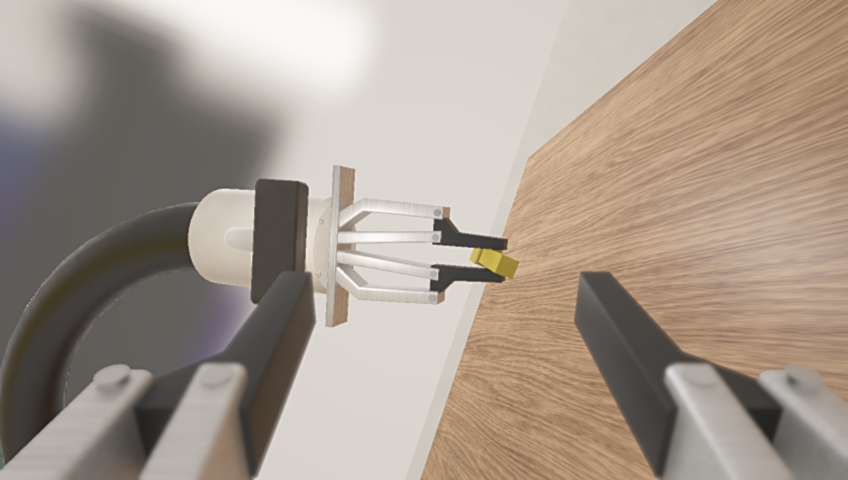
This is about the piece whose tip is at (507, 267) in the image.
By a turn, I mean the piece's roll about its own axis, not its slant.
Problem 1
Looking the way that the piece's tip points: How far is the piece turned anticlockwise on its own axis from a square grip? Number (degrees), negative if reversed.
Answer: 18

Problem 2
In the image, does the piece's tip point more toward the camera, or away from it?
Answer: Toward

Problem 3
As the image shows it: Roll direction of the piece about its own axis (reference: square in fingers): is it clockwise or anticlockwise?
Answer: Clockwise

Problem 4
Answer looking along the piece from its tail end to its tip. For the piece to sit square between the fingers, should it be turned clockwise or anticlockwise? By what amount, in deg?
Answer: Clockwise, 18°

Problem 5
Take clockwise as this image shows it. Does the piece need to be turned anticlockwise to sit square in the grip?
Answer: Yes
